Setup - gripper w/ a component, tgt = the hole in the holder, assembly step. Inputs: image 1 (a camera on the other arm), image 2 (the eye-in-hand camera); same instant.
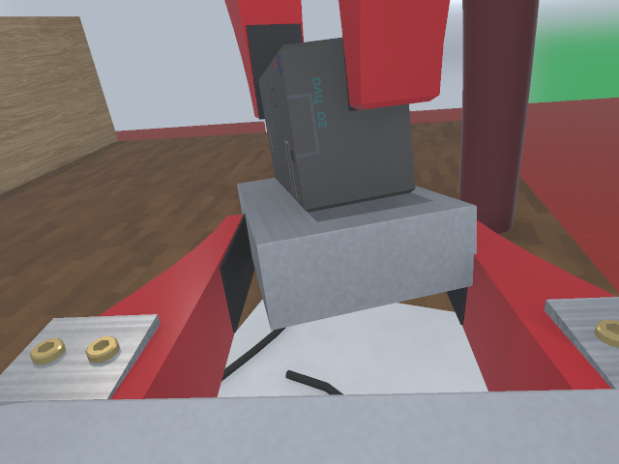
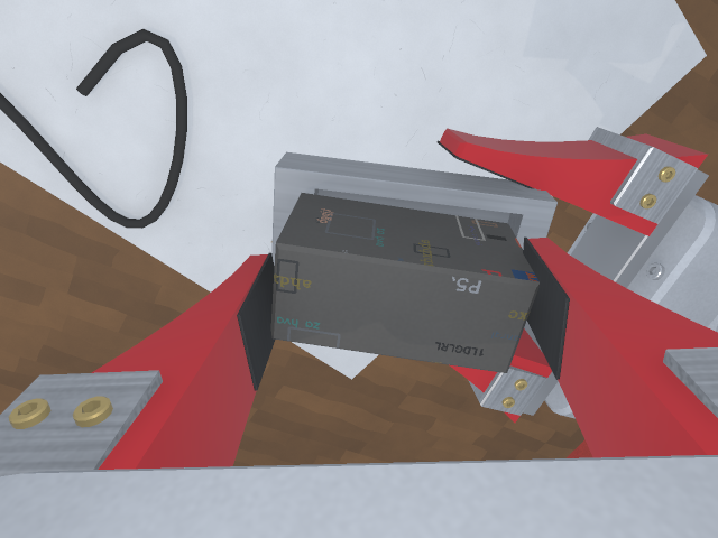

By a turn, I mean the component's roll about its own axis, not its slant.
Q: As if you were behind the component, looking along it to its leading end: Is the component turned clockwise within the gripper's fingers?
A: yes
